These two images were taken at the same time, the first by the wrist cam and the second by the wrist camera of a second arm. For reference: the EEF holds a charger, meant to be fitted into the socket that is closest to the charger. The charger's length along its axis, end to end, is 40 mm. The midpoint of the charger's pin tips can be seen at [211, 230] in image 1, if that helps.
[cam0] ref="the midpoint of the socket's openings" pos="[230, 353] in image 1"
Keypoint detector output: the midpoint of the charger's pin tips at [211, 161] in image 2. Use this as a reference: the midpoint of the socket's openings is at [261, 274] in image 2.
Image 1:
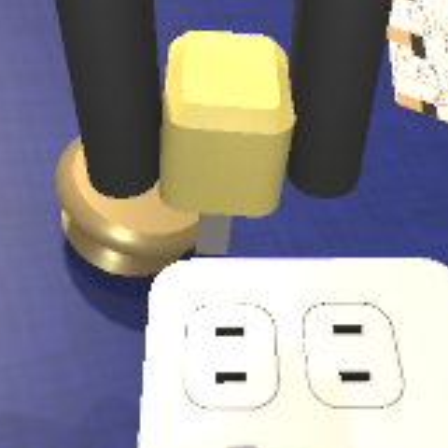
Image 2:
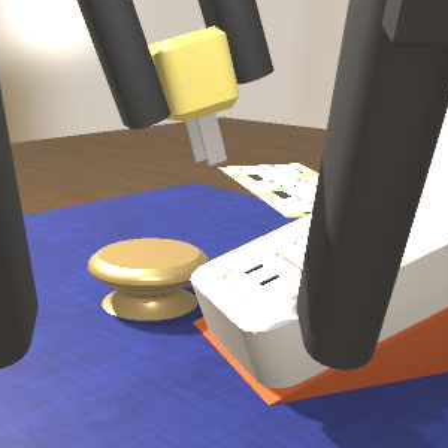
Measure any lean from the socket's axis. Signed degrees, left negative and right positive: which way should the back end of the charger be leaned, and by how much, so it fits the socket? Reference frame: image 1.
-5.4°

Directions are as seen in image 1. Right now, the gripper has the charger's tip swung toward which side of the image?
Left

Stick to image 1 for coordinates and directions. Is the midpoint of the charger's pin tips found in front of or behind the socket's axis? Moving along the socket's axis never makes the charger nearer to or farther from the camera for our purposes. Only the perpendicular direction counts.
Behind

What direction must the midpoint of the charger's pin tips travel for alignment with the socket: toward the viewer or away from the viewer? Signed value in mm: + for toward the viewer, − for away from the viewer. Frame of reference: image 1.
+2

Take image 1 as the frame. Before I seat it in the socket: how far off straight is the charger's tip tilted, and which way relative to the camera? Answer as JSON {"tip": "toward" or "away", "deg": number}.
{"tip": "toward", "deg": 5.1}
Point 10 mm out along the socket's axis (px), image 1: [230, 332]
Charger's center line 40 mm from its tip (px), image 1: [230, 68]
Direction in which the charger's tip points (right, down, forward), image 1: [-0.09, 0.79, 0.61]
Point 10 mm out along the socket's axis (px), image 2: [254, 250]
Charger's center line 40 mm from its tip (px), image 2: [179, 37]
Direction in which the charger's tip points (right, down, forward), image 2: [0.27, 0.90, 0.35]
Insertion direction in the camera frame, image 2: [0.33, 0.83, 0.45]
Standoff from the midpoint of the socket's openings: 45 mm
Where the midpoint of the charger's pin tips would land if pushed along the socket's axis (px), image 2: [248, 277]
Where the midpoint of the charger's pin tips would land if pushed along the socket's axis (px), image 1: [213, 344]

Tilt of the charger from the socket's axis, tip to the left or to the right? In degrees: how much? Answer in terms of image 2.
Left, 3.6°
